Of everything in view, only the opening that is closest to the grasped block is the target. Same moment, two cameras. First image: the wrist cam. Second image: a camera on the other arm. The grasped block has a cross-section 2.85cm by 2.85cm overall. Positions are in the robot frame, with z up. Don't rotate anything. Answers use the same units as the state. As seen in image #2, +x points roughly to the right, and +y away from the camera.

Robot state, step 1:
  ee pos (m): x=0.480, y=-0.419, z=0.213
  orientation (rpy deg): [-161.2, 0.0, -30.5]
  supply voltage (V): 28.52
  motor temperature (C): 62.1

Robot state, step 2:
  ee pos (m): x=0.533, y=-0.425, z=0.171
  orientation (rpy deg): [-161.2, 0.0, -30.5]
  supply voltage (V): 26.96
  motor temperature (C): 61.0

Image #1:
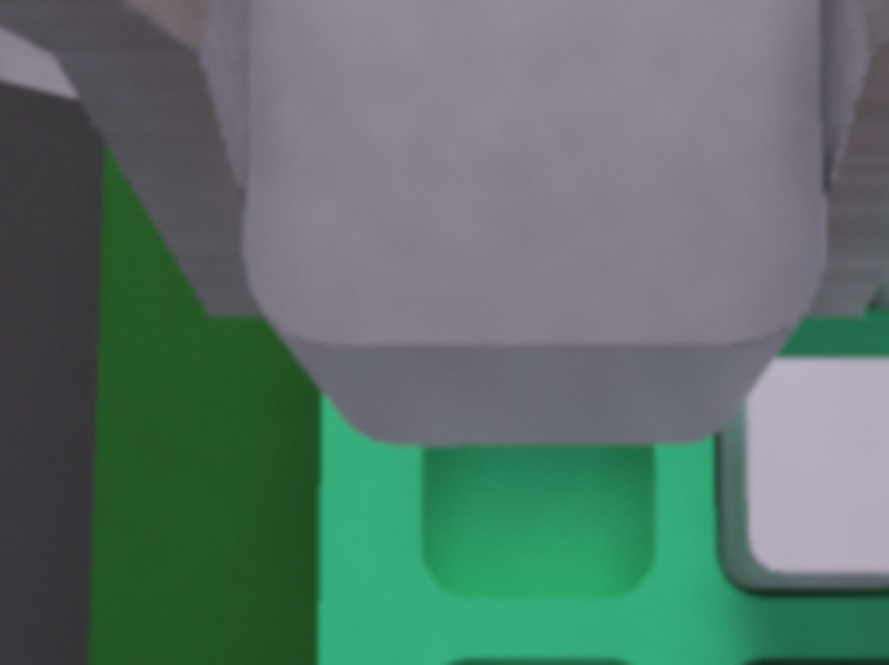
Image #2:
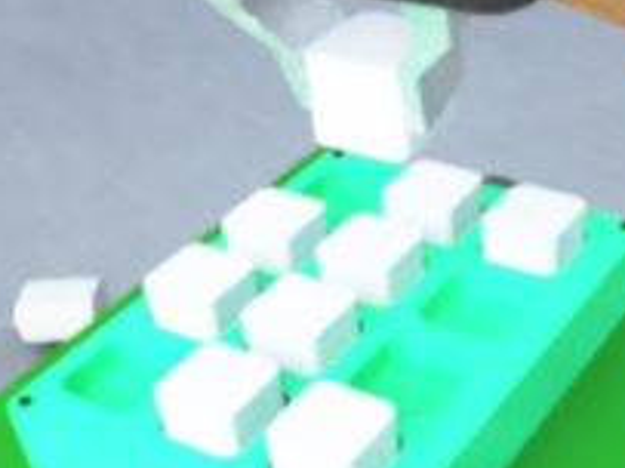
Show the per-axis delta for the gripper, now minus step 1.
x=0.053, y=-0.006, z=-0.042

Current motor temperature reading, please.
61.0 C
